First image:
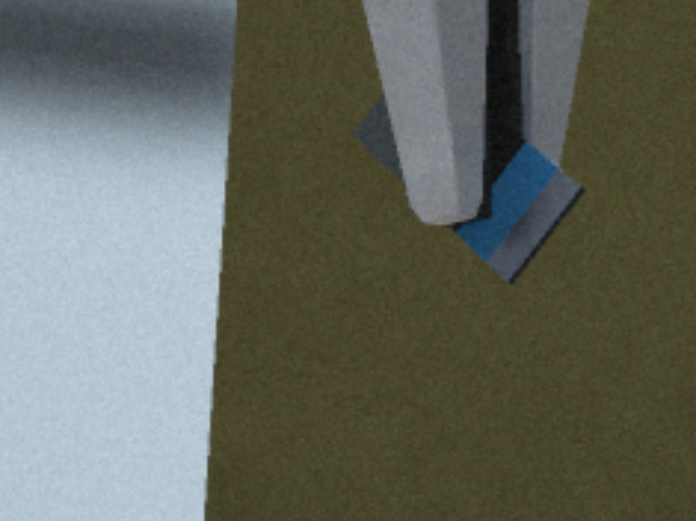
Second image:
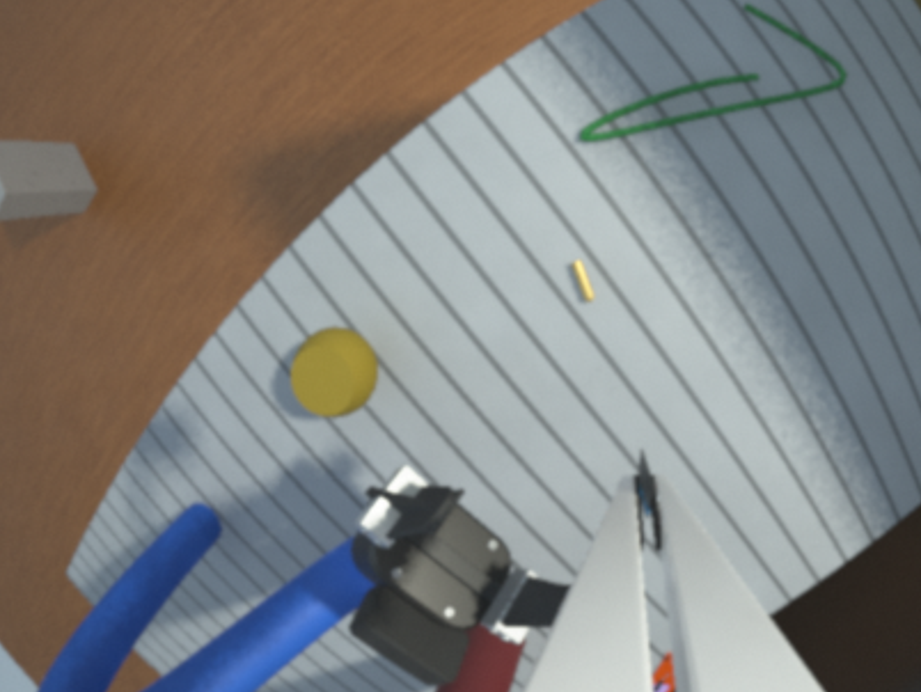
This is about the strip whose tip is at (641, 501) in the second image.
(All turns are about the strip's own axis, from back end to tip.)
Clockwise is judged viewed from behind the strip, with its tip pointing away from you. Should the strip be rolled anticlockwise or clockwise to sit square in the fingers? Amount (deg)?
Clockwise, 16°
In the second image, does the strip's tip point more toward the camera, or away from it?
Away
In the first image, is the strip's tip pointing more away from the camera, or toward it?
Toward
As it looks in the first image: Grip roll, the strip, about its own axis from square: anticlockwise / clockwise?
Clockwise
